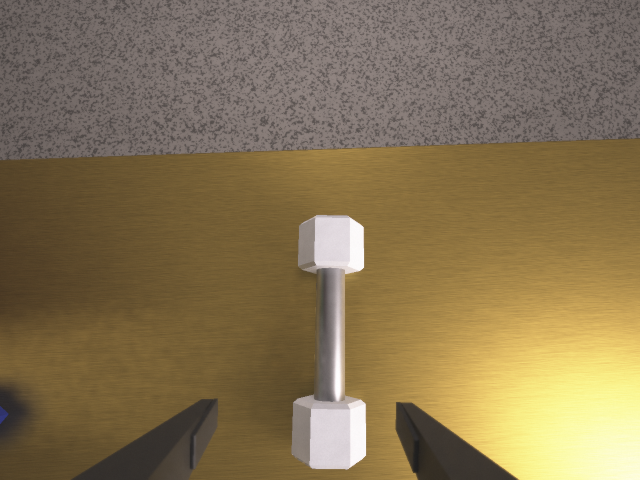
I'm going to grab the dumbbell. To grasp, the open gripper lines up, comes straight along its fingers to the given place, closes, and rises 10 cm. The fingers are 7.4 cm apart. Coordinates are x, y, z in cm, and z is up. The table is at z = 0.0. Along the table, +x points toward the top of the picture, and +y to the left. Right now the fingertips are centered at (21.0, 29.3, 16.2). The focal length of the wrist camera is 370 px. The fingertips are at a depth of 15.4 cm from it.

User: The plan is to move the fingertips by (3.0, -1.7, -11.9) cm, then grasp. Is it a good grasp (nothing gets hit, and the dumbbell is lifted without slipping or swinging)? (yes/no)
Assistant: no

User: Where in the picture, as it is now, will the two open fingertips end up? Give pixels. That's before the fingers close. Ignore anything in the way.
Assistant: (284, 337) and (383, 339)
